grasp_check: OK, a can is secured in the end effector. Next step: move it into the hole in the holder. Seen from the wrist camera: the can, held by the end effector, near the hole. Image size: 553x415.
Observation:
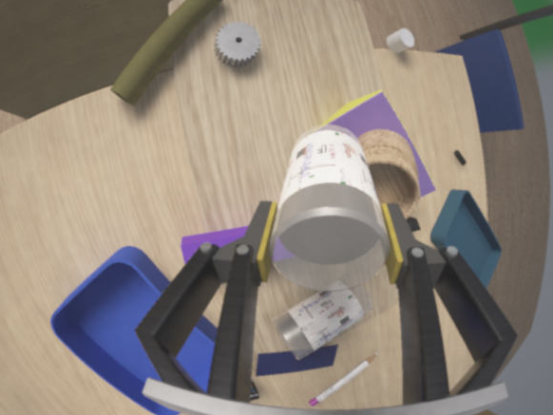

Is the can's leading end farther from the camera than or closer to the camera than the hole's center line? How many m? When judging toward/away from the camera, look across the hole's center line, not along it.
0.0295 m closer

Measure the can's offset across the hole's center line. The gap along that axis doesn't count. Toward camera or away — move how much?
29.5 mm away from the camera.

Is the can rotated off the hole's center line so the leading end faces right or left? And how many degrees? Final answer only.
10° left

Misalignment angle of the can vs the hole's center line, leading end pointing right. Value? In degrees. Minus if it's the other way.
-10
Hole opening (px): [381, 196]
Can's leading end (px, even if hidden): [327, 157]
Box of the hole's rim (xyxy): [347, 165, 415, 223]
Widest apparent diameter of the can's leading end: 65 px
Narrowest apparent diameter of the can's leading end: 59 px
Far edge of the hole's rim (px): [375, 223]
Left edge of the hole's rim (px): [347, 191]
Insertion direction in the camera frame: [0.23, -0.52, 0.82]
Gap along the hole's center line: 0.0065 m
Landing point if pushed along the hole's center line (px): [329, 153]
